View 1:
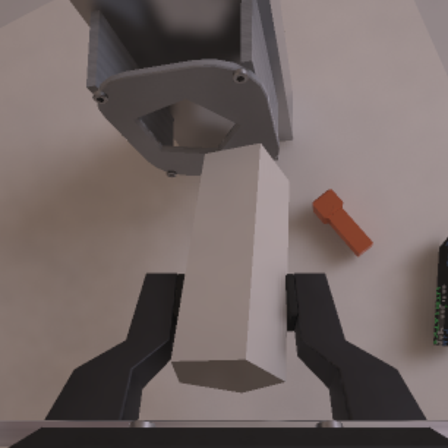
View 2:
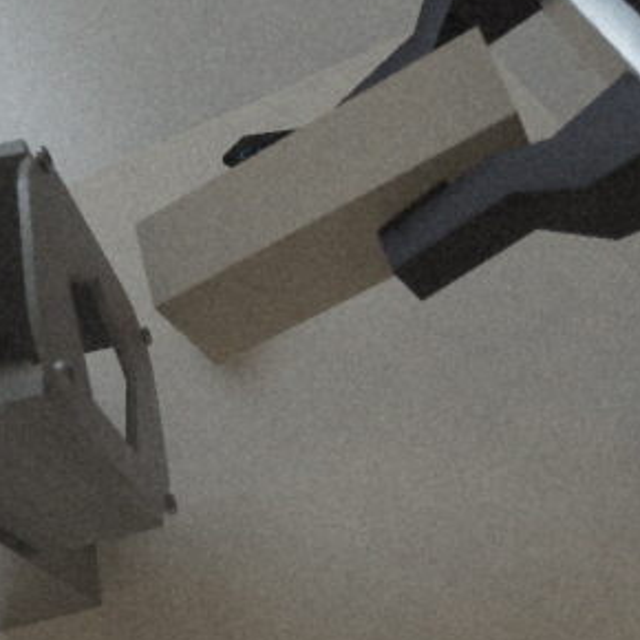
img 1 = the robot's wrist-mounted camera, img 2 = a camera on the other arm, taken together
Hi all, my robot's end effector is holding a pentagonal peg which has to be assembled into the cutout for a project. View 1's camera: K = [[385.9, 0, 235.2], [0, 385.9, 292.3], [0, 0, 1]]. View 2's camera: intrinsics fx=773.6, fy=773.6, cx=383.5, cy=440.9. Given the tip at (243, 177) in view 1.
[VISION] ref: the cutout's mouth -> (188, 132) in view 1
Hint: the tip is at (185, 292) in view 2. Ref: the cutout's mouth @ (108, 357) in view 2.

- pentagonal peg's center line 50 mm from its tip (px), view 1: (231, 305)
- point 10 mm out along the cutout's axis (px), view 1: (187, 159)
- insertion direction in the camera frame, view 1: [0.01, -0.99, 0.12]
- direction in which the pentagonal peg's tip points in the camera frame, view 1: [0.08, -0.88, 0.48]
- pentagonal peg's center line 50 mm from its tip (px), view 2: (407, 172)
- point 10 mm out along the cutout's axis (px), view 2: (163, 344)
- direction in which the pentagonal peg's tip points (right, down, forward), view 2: [-0.88, 0.39, 0.26]
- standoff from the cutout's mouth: 14.0 mm
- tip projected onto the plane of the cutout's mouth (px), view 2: (115, 308)
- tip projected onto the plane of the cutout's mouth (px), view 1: (243, 139)

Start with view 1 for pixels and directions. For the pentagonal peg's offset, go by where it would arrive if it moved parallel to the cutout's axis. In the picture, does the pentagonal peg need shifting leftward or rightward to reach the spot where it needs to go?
It needs shifting leftward.

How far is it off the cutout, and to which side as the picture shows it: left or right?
19.2 mm to the right

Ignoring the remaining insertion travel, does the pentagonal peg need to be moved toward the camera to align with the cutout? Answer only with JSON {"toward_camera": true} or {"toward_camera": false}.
{"toward_camera": true}

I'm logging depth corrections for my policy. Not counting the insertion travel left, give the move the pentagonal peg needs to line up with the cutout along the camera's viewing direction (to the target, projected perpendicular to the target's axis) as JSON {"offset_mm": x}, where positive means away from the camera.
{"offset_mm": -3.8}

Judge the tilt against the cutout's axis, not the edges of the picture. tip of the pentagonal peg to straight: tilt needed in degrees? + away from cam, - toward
-21.3°

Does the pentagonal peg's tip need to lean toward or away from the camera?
It needs to lean toward the camera.

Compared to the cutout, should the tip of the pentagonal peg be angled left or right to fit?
Left.

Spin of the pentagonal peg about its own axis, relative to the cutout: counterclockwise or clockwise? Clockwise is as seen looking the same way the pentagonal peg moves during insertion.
clockwise

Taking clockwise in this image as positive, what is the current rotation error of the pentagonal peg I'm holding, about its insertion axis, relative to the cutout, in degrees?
+13.2°

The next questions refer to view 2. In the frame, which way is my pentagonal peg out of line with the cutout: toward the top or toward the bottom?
top

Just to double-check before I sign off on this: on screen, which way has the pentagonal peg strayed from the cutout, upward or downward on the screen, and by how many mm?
Upward, 8.5 mm
